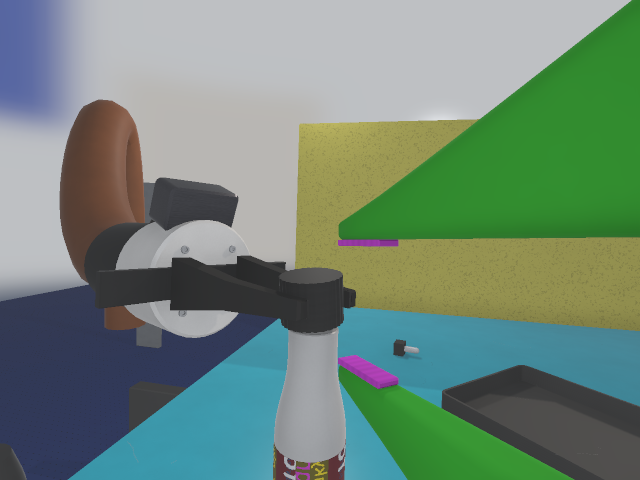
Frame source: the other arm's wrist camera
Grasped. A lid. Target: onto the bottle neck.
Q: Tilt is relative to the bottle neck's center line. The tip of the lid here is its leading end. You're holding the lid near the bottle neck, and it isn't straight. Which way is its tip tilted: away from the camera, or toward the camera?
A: away

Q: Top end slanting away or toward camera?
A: toward

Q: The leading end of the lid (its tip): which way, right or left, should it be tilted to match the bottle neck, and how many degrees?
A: Left, 4°

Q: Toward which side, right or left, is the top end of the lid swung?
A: left
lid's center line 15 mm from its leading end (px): (311, 290)
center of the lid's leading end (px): (312, 320)
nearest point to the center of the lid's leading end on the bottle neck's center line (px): (313, 319)

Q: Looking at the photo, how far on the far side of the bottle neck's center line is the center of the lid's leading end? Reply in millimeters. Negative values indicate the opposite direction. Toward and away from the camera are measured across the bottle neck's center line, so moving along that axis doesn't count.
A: -1
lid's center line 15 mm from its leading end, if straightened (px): (313, 289)
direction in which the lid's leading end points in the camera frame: [0.02, 0.99, 0.16]

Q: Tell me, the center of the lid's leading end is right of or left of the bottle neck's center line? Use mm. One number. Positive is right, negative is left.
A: -1
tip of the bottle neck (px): (313, 327)
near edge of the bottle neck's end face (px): (313, 334)
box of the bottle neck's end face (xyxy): [289, 320, 337, 334]
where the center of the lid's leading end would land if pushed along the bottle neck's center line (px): (312, 327)
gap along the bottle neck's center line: 4 mm
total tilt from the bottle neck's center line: 7°
